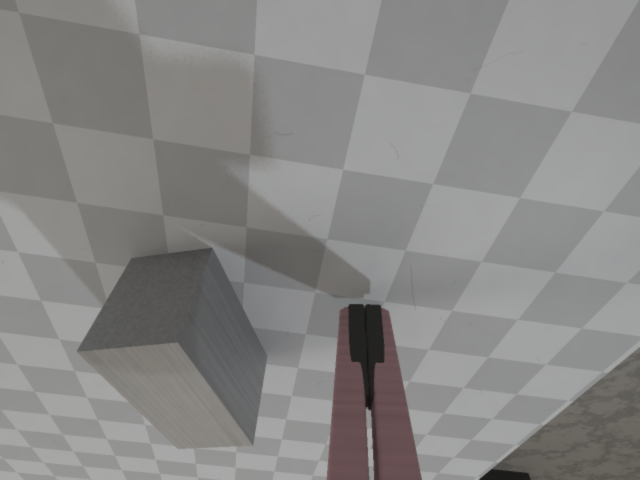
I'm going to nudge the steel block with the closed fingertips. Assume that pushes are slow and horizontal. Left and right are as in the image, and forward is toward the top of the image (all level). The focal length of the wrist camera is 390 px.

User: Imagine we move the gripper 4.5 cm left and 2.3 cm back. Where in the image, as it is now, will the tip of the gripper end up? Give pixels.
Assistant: (234, 349)

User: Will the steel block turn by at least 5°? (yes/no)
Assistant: yes
